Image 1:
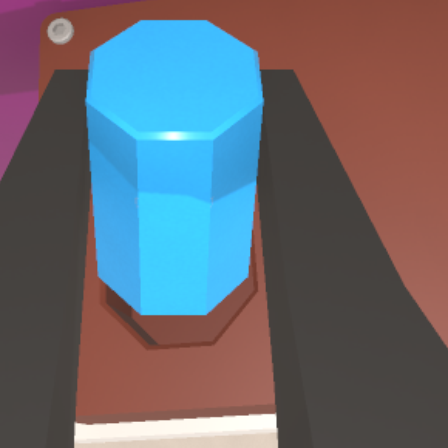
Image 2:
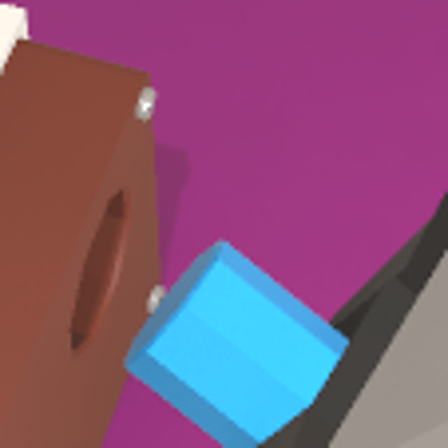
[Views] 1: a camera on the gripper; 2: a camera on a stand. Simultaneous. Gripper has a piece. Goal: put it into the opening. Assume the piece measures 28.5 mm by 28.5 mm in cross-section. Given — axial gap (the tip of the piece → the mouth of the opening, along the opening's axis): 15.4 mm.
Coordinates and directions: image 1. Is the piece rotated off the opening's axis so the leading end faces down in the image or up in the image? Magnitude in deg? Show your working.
Leading end at x=172, y=253
30 mm back along its center line: x=173, y=148
If it were straight, that would be at x=135, y=216
The difference has a component of 71.7 px up in the image
At about 5.7 px/mm, that's 71.7 / 5.7 = 12.6 mm
Its back end leans asin(12.6 / 30) = 25° that way, so its leading end points down in the image
=> 25 degrees down
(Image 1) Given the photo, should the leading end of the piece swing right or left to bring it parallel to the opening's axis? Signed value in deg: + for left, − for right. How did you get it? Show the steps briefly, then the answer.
Leading end at x=172, y=253
30 mm back along its center line: x=173, y=148
If it were straight, that would be at x=135, y=216
The difference has a component of 33.4 px right
At about 5.66 px/mm, that's 33.4 / 5.66 = 5.9 mm
Its back end leans asin(5.9 / 30) = 11° that way, so its leading end points left
=> -11
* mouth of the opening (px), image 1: x=176, y=263
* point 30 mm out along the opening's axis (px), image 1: x=142, y=231
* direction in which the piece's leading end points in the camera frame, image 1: [0.00, 0.79, 0.61]
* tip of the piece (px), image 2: x=171, y=300
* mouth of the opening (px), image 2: x=101, y=271
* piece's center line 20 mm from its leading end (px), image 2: x=252, y=365
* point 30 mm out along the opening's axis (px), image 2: x=247, y=313
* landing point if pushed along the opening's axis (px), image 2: x=97, y=279
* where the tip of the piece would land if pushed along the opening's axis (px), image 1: x=188, y=268
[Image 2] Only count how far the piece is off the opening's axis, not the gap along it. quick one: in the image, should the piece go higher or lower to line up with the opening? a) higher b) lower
a
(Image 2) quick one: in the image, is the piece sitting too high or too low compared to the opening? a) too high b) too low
b
